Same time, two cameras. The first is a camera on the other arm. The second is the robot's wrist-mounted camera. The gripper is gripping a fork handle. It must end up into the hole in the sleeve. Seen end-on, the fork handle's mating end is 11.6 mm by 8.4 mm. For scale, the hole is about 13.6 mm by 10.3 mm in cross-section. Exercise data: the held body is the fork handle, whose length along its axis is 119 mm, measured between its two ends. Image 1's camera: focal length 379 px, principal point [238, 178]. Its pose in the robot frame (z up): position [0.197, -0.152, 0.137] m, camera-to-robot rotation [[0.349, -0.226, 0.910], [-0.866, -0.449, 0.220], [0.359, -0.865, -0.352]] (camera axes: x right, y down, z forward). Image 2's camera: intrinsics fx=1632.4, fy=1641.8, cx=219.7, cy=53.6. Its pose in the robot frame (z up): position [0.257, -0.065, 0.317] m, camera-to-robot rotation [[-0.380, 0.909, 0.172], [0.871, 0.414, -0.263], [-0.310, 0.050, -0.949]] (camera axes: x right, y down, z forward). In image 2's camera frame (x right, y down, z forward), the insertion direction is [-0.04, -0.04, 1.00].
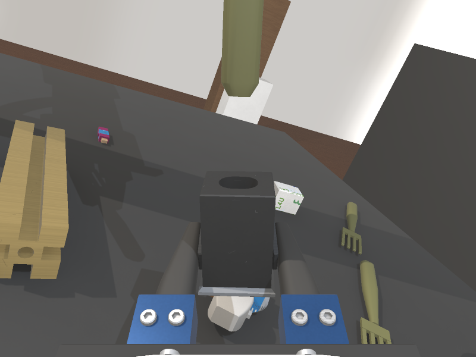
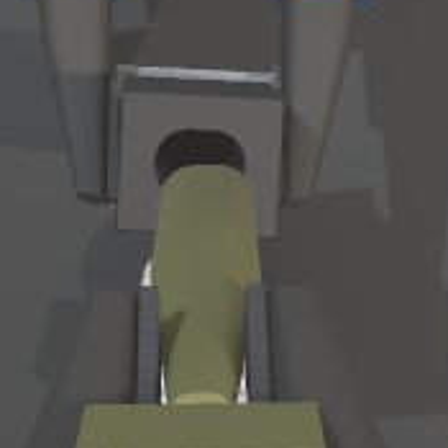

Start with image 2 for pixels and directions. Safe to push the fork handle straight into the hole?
Not yet. Tilt the fork handle's back end 2 degrees right and 5 degrees up in the image, pivoting on its leading end. Roll it 4 degrees clockwise, as seen from its back end. Then push it straight in.
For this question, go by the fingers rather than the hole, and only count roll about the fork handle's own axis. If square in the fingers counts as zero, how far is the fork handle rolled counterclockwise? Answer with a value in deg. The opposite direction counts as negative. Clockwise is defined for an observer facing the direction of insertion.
0
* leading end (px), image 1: [239, 96]
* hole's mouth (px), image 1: [238, 182]
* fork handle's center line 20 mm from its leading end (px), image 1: [242, 27]
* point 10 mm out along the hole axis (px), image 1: [238, 154]
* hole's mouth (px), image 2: [200, 164]
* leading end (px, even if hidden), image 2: [207, 190]
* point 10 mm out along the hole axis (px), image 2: [202, 172]
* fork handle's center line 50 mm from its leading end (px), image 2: [204, 303]
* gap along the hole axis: 29 mm
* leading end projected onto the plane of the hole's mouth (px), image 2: [200, 165]
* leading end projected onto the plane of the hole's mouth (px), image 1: [238, 182]
